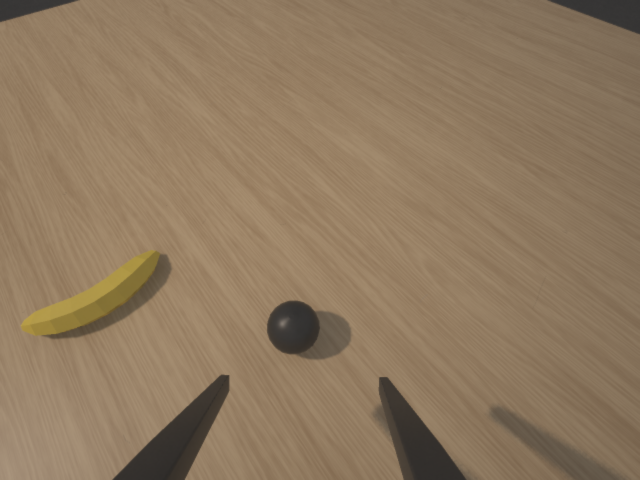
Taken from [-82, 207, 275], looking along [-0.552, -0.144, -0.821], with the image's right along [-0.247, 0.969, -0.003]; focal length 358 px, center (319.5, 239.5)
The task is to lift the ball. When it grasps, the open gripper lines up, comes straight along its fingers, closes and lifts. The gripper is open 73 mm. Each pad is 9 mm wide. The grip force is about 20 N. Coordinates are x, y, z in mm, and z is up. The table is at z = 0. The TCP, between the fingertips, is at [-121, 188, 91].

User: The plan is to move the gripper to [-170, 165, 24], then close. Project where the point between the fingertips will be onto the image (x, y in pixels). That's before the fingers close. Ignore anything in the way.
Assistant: [294, 329]

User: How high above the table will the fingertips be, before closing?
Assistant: 24 mm

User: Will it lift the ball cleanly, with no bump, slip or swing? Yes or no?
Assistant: Yes

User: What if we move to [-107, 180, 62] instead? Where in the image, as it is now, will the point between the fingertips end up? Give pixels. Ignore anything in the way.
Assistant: [284, 419]

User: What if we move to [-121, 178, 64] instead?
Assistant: [287, 390]
